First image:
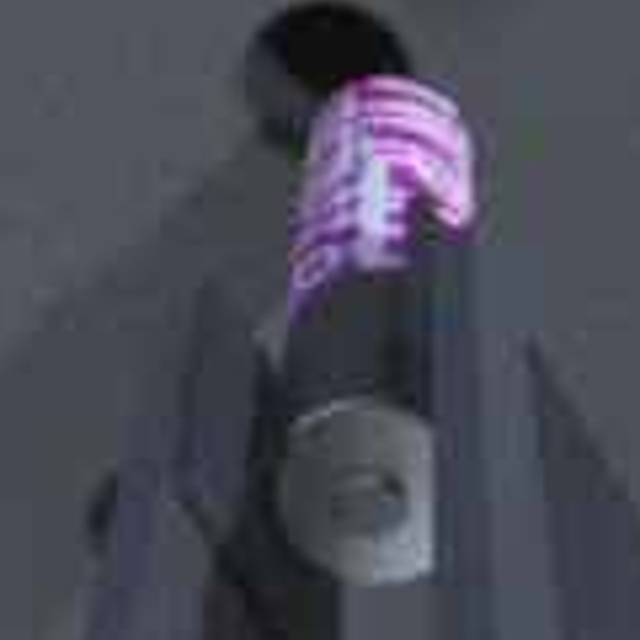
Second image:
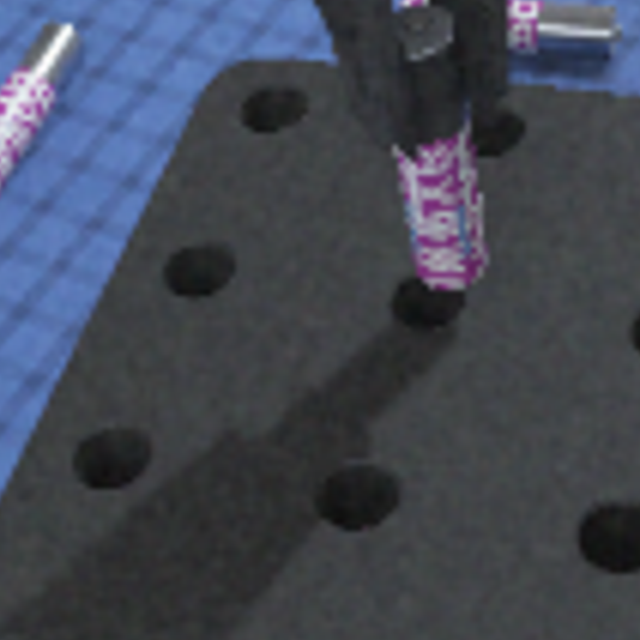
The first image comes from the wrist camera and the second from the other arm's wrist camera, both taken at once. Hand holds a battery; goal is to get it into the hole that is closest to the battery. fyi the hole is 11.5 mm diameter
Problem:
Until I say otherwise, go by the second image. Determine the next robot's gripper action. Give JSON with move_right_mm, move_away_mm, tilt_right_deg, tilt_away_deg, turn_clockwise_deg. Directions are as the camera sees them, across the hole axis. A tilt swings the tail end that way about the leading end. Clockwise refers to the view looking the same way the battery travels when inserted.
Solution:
{"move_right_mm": -4.4, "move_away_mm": 1.7, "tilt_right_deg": 0, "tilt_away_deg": 0, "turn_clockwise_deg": 0}
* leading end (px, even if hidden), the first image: [389, 151]
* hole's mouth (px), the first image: [326, 84]
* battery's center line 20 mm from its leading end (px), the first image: [382, 284]
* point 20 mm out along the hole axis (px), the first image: [312, 201]
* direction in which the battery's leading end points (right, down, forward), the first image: [0.02, -0.45, 0.89]
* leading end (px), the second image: [451, 264]
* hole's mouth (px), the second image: [427, 298]
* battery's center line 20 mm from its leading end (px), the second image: [437, 165]
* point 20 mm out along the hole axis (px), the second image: [411, 204]
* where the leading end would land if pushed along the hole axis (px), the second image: [456, 302]
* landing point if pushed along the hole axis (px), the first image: [391, 105]

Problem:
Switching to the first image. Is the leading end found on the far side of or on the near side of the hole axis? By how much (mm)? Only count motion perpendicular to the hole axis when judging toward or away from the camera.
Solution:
1 mm to the far side
